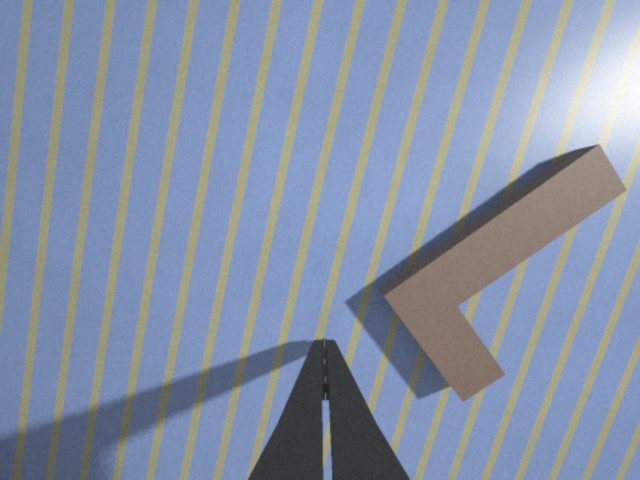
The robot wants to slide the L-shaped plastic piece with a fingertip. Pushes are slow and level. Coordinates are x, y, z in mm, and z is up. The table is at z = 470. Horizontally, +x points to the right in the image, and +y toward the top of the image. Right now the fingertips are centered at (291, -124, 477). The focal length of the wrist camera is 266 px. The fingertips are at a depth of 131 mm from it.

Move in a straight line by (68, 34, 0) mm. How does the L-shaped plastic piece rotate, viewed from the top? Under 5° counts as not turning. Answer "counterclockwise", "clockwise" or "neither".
neither

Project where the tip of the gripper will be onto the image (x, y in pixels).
(468, 277)

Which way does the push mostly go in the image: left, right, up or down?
right
